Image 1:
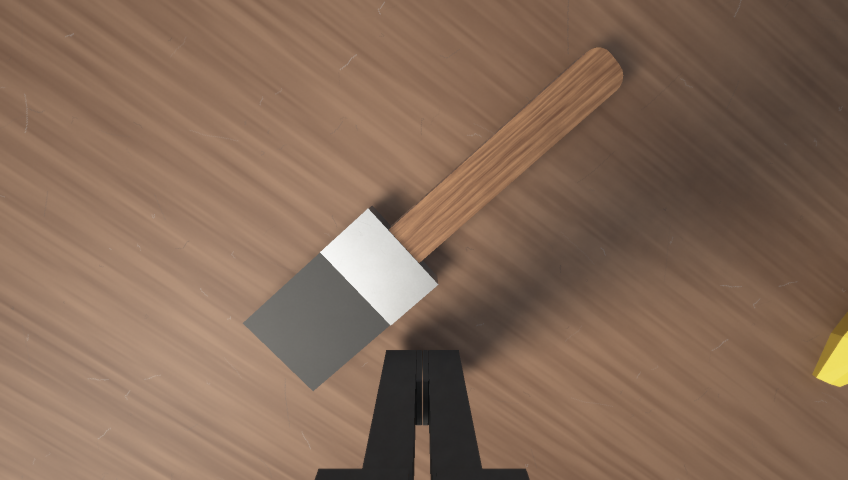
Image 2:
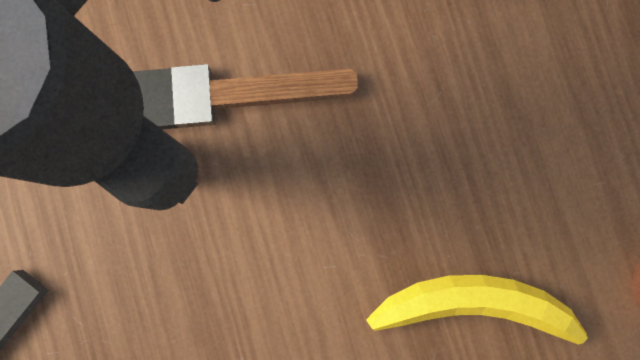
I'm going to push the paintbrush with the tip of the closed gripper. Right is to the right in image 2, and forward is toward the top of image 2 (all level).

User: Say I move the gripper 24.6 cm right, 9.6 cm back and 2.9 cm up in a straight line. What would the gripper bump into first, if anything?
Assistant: Nothing
